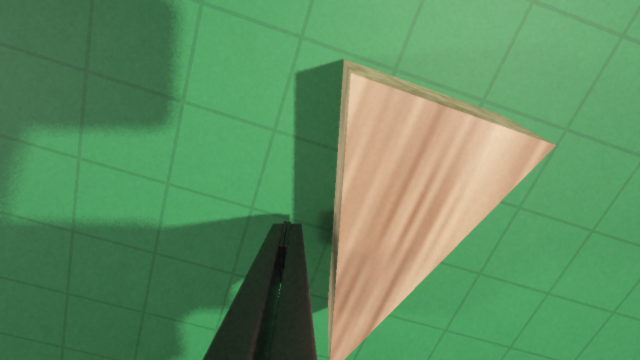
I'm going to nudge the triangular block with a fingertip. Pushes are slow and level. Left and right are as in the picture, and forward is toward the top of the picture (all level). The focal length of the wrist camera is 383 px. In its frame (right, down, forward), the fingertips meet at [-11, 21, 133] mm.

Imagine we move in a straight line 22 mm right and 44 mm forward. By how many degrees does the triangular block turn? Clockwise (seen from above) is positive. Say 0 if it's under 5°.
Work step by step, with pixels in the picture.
The push goes from [287, 239] to [355, 113].
In the picture, it goes mostly up.
The center of mass is at [394, 193]. Projected to the push's height, it's at [390, 183].
The push's line passes left of the center of mass.
Pushing up, left of the center of mass, turns it clockwise.
Answer: 9

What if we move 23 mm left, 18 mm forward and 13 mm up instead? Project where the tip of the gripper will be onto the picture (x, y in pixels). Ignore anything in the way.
[206, 212]
